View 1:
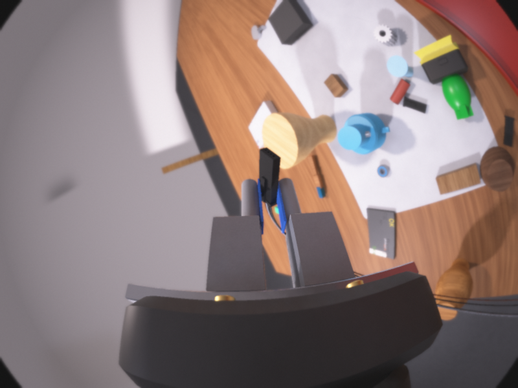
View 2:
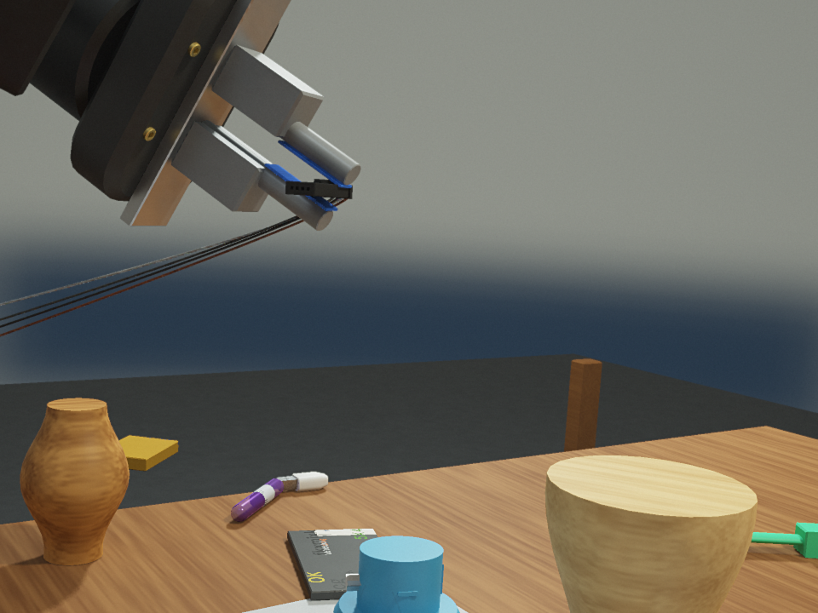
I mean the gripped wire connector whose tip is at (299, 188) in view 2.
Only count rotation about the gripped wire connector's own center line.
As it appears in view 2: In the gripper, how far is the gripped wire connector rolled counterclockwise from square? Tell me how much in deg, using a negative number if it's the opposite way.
30
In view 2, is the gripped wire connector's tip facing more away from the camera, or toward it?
toward
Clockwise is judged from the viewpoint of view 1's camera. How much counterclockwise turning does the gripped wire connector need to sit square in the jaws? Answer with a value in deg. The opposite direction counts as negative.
-30
